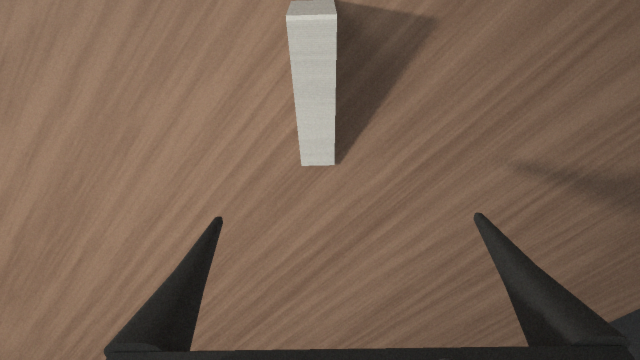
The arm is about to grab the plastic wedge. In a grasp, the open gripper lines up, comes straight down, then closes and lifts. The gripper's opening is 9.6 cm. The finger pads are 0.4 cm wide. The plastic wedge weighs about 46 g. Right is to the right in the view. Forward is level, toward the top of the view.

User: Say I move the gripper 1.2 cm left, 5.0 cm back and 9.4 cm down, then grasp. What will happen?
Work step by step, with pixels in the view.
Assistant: Open fingertips: [246, 183] and [388, 181]
Their height above the table: 1.3 cm
Way in: clear.
Between the pads: nothing. They close 3.2 cm to the side of it.
Answer: The fingers miss it, and close on air.

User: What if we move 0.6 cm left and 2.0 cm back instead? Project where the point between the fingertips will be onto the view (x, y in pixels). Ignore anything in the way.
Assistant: [331, 253]

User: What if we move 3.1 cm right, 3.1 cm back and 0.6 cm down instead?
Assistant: [413, 263]

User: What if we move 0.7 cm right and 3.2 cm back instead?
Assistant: [360, 274]

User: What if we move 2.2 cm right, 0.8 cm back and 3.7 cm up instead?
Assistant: [427, 316]

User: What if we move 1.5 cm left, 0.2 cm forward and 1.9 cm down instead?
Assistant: [310, 183]

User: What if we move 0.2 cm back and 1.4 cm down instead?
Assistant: [345, 198]

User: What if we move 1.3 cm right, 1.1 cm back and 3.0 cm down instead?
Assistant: [370, 194]

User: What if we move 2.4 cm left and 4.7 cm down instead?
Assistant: [293, 155]
